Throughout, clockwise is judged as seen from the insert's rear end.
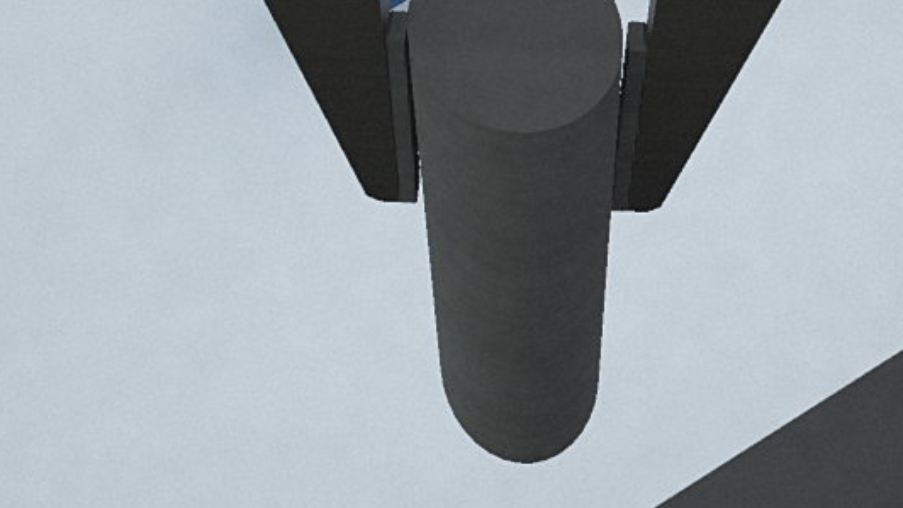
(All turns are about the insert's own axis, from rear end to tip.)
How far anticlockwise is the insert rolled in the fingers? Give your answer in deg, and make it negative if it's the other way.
8

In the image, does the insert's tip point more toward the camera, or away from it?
Away

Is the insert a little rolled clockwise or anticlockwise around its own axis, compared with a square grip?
Anticlockwise
